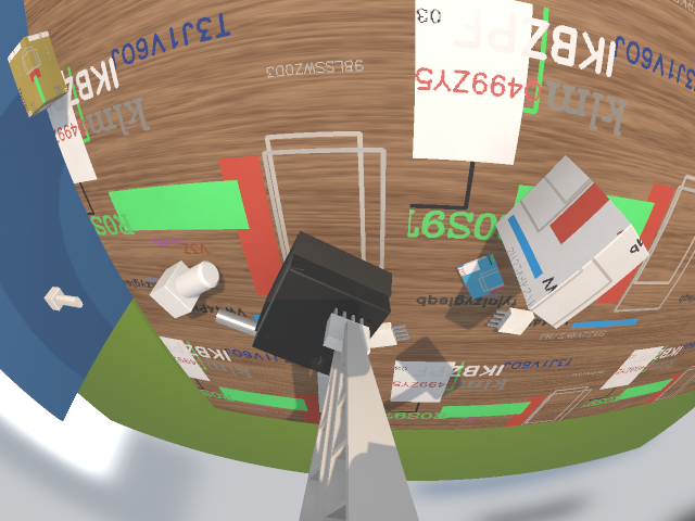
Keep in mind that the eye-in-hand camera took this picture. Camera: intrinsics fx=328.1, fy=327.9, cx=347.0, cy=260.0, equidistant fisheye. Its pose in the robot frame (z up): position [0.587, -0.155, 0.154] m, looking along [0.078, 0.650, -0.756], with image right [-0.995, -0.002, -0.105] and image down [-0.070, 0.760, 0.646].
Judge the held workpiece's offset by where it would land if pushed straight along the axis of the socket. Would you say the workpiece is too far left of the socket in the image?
Yes
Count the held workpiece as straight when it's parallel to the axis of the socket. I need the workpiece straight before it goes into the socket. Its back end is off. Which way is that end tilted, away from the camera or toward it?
Toward the camera.
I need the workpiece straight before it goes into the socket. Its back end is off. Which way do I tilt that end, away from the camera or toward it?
Away from the camera.
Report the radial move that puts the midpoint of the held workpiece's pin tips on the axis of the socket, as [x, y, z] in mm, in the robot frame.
[-4.7, 2.6, 0.0]
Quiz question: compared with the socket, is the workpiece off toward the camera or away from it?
Toward it
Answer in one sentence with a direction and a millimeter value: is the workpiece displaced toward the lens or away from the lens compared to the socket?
It is displaced 2.8 mm toward the lens.
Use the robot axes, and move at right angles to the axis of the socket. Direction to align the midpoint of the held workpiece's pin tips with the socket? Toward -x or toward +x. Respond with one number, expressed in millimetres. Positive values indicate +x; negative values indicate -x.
-4.7
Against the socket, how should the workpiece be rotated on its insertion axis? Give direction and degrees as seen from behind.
Clockwise 4°
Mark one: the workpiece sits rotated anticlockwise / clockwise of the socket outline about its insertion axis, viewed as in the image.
anticlockwise
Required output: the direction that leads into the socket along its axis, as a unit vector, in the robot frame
[0.09, 0.19, -0.98]
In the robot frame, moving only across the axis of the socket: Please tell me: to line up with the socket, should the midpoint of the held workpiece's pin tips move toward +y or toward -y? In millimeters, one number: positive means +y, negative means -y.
+2.6
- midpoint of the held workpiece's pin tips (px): (348, 314)
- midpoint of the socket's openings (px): (357, 317)
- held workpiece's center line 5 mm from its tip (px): (348, 319)
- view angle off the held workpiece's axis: 31 degrees
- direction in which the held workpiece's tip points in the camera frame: [0.04, -0.36, 0.93]
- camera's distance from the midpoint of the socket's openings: 18.3 cm
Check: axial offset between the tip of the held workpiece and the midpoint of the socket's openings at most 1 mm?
yes
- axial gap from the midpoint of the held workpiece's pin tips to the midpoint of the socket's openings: 1.0 mm
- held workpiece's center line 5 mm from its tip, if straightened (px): (348, 320)
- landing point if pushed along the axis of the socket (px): (348, 313)
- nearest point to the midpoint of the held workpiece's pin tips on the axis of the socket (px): (357, 318)
